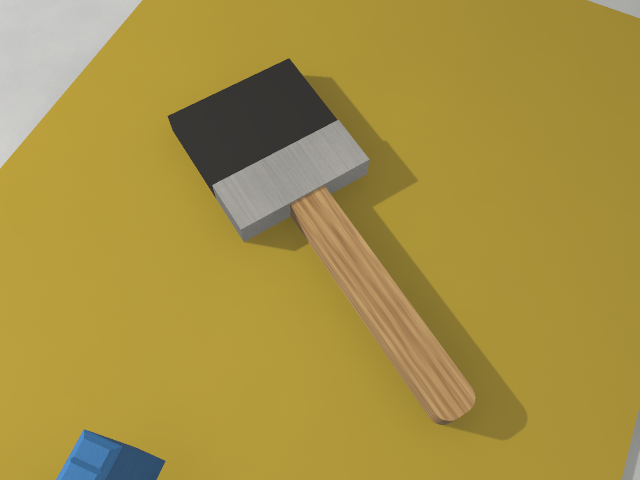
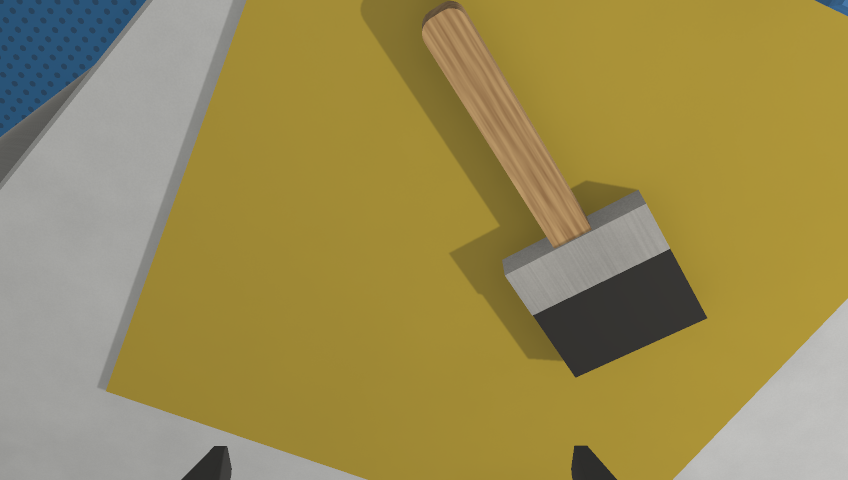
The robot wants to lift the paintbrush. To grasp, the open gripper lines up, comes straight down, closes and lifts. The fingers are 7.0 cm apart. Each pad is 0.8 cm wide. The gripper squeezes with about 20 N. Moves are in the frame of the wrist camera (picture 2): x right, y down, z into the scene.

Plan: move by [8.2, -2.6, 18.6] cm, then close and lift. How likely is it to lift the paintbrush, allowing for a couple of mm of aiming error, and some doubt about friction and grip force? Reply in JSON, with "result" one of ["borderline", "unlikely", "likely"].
{"result": "unlikely"}

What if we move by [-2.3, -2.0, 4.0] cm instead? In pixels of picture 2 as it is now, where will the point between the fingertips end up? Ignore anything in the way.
[315, 335]

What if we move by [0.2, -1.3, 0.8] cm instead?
[413, 383]

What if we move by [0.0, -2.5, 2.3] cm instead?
[404, 323]

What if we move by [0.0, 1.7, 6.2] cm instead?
[407, 453]

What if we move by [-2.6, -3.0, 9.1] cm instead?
[330, 283]
